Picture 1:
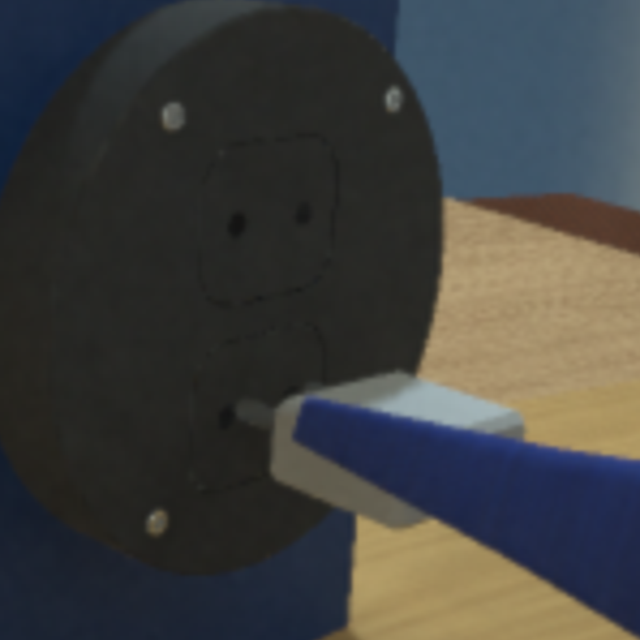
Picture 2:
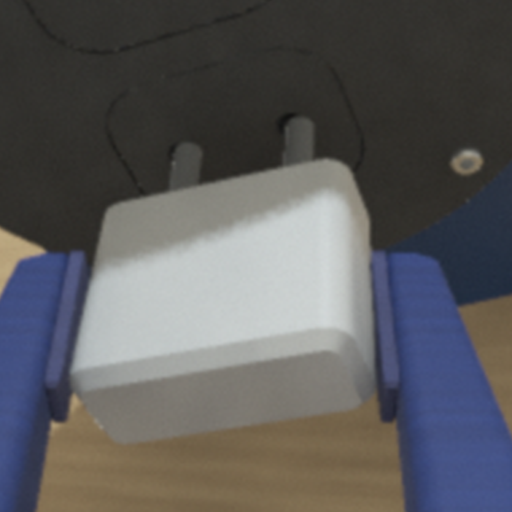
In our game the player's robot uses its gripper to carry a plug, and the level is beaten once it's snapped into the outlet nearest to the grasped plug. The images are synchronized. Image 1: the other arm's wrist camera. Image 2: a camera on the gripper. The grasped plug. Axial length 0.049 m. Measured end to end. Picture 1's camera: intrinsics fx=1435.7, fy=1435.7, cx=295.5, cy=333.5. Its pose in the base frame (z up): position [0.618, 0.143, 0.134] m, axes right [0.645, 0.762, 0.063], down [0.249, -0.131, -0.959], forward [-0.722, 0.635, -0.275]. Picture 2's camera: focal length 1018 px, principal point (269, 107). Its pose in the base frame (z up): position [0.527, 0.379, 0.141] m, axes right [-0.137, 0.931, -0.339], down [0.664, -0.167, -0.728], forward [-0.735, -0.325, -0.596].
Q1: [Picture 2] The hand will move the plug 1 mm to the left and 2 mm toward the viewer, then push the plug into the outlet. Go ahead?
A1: Not yet. That move goes the wrong way. Tilt the plug's tail end 2° to the right, pivoting on its leading end. Shift the plug 1 mm to the left and 2 mm away from the viewer. Then slide it straight in.
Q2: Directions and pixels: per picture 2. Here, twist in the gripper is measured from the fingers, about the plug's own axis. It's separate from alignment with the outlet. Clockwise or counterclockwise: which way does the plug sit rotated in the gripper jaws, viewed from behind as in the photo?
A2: Counterclockwise
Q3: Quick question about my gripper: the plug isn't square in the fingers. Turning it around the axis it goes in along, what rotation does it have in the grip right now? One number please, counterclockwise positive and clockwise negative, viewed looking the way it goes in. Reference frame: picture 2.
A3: 19°
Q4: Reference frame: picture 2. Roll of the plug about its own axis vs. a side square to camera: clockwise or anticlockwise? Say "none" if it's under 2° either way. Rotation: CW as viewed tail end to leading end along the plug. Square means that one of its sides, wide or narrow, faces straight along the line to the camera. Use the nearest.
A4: Anticlockwise
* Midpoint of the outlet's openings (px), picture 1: (259, 406)
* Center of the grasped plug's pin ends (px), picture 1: (275, 399)
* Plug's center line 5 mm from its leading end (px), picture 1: (293, 406)
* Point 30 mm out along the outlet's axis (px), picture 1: (376, 448)
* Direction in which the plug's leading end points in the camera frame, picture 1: [-0.72, -0.24, 0.65]
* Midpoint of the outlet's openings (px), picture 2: (236, 139)
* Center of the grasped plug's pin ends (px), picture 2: (243, 138)
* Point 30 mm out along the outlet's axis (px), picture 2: (230, 279)
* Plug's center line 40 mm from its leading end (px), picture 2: (224, 343)
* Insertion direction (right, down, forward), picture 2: [0.00, -0.63, 0.77]
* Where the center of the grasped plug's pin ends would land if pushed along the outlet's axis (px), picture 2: (243, 129)
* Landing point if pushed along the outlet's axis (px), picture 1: (267, 396)
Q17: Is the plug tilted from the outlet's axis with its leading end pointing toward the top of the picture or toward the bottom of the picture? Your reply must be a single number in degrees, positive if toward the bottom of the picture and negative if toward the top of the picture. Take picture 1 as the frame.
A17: -1
